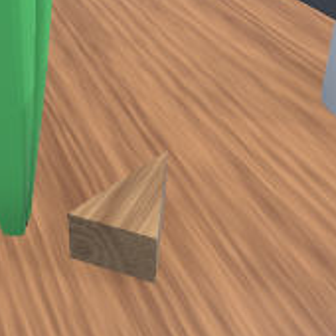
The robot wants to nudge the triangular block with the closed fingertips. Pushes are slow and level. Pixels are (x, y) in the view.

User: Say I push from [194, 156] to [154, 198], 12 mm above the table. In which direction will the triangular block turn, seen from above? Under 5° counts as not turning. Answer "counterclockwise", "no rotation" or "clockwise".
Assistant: counterclockwise
